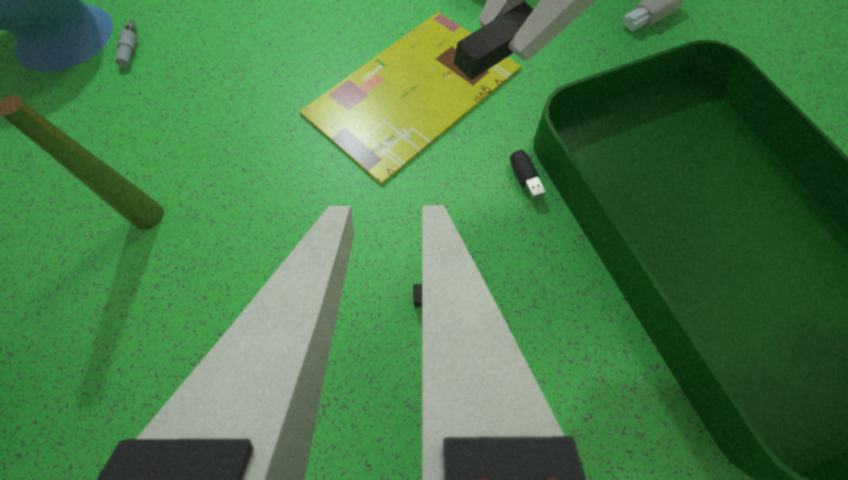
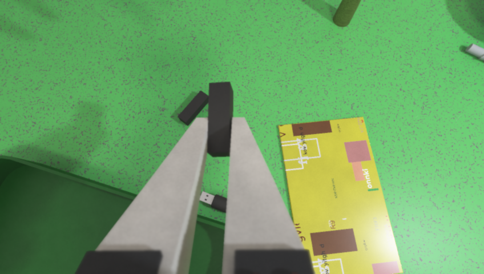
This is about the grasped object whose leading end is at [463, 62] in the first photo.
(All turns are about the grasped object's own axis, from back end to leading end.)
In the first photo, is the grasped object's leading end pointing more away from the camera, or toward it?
toward

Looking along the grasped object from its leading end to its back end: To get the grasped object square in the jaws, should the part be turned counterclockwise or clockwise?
counterclockwise

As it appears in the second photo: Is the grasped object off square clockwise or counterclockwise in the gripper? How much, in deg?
7 degrees counterclockwise

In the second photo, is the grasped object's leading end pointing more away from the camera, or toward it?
away

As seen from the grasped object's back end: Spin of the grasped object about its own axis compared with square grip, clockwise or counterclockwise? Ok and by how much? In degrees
7 degrees counterclockwise

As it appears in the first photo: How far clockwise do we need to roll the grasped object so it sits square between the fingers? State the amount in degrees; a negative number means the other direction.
-7
